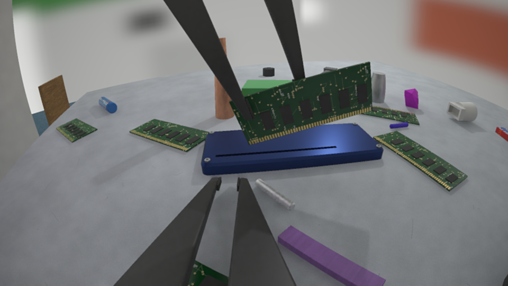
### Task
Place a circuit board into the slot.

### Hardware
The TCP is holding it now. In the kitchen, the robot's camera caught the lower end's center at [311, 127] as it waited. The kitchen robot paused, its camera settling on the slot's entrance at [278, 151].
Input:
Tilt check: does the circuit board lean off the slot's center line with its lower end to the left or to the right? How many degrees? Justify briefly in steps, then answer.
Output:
Lower end at [311, 127]
30 mm back along its center line: [304, 92]
If it were straight, that would be at [314, 87]
The difference has a component of 10.8 px to the left
At about 1.47 px/mm, that's 10.8 / 1.47 = 7.3 mm
Its back end leans asin(7.3 / 30) = 14° that way, so its lower end points to the right
So: right, 14°
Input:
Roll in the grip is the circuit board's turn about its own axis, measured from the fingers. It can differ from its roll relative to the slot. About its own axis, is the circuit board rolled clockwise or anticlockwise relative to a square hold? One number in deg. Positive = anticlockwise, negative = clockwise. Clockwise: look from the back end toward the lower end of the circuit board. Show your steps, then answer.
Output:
Across its lower end, its midline runs from [252, 143] to [369, 110]
Square in the fingers, that would run from [254, 152] to [363, 104]
So it's rolled about 12° clockwise
So: -12
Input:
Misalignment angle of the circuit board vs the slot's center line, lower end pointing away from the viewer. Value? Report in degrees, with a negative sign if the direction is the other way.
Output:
16
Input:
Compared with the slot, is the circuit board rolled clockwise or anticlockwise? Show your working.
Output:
Across its lower end, its midline runs from [252, 143] to [369, 110]
Matched to the slot, that would run from [252, 147] to [366, 108]
So it's rolled about 5° clockwise
So: clockwise
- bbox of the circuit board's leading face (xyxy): [252, 110, 369, 144]
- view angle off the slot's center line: 59°
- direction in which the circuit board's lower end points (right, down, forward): [0.31, 0.72, 0.62]
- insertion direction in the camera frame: [0.03, 0.88, 0.47]
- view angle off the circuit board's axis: 50°
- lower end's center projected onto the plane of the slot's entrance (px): [309, 153]
